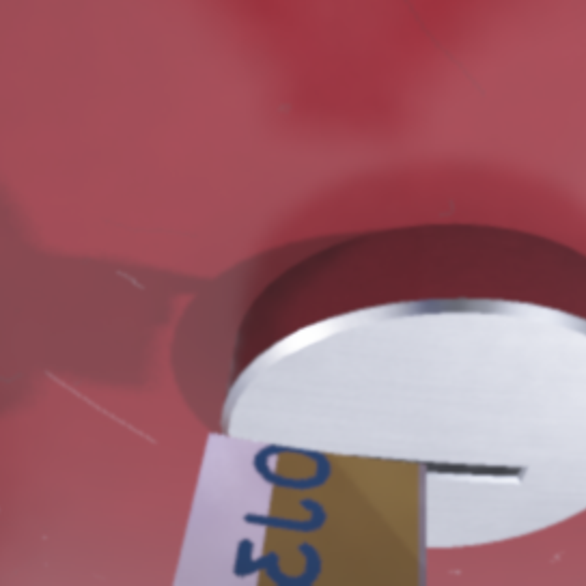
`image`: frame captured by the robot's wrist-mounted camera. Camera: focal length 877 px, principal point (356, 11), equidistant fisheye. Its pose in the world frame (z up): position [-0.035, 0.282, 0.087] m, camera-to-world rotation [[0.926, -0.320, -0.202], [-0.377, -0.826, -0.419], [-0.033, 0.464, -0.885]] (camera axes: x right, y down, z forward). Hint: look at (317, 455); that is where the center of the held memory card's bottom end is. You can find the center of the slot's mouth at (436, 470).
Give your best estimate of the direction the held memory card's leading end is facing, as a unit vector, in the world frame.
[-0.02, -0.11, -0.99]
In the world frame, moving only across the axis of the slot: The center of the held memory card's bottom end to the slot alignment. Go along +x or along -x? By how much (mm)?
+x, 3 mm
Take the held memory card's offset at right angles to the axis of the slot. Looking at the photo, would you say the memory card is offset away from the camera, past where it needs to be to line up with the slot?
No
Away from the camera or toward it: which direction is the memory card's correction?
Away from the camera.
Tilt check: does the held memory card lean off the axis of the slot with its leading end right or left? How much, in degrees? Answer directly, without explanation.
right, 1°
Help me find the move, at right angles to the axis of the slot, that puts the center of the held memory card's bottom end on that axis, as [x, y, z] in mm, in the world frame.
[3.5, -32.7, 0.0]
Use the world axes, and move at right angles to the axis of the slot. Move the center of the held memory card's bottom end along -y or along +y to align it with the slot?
-y
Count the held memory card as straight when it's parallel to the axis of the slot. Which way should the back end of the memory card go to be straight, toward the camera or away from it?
Away from the camera, by 6°.
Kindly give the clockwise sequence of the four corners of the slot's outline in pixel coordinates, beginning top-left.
(352, 456), (523, 468), (517, 481), (349, 469)
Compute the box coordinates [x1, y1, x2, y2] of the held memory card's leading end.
[209, 432, 426, 473]
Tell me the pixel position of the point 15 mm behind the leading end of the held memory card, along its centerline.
(304, 565)
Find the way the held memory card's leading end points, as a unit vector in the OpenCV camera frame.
[0.05, -0.37, 0.93]
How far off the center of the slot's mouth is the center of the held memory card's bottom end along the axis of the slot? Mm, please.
17 mm
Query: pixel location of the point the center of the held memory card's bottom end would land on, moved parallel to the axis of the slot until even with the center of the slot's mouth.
(325, 345)
